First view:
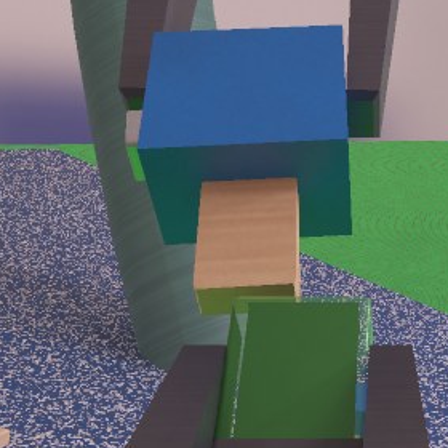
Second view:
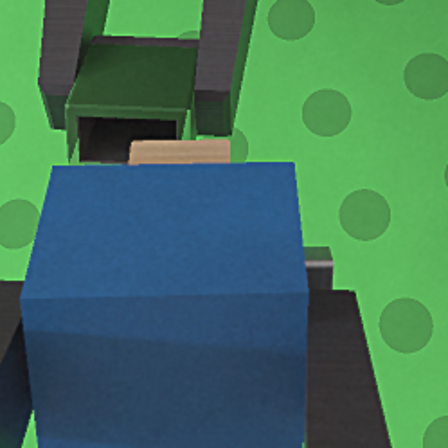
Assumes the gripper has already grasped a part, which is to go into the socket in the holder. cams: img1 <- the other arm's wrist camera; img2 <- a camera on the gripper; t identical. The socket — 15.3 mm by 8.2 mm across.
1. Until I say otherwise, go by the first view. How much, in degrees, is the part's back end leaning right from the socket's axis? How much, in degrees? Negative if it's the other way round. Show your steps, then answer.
Tip at (247, 299)
30 mm back along its center line: (253, 146)
If it were straight, that would be at (267, 145)
The difference has a component of 13.7 px left
At about 5.92 px/mm, that's 13.7 / 5.92 = 2.3 mm
Its back end leans asin(2.3 / 30) = 4° that way, so its tip points right
Answer: -4

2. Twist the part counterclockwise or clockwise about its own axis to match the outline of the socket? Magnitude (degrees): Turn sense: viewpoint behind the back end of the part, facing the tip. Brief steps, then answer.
Across its tip, its midline runs from (199, 302) to (295, 296)
Matched to the socket, that would run from (199, 303) to (295, 296)
So it's rolled about 1° counterclockwise
Answer: 1° clockwise

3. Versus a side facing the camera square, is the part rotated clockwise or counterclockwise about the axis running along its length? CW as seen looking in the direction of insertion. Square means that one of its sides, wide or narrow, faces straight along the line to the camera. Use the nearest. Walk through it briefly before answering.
Across its tip, its midline runs from (199, 302) to (295, 296)
Square to the camera, that would run from (198, 299) to (295, 300)
So it's rolled about 7° clockwise
Answer: Clockwise

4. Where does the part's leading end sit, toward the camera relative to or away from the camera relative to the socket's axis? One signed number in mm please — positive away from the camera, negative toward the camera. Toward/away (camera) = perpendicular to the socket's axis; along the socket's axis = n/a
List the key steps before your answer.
The first view: tip at (247, 299), socket at (305, 318)
The second view: tip at (181, 160), socket at (127, 141)
Let g be the gap along the axis, d the offset away from the first view's camera, and s the offset to the right in the first view
s ≈ -8.7 mm
In the first view it looks 2.2 mm out along the axis: 0.87 g - 0.5 d - 0.02 s = 2.2
In the second view it looks 0.7 mm out along the axis: 0.56 g + 0.76 d + 0.34 s = 0.7
Solving: g = 3.6 mm, d = 2.2 mm
Answer: +2.2
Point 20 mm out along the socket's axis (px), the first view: (314, 207)
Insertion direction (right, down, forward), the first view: [0.00, 0.73, -0.68]
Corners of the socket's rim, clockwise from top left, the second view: (78, 117), (175, 121), (176, 165), (81, 161)
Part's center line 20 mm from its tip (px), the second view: (176, 242)
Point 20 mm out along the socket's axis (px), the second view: (105, 218)
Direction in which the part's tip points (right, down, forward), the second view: [-0.05, -0.44, 0.89]
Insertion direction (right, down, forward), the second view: [0.03, -0.44, 0.90]
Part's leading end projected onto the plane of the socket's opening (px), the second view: (184, 148)
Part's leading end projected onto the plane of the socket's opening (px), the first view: (244, 321)
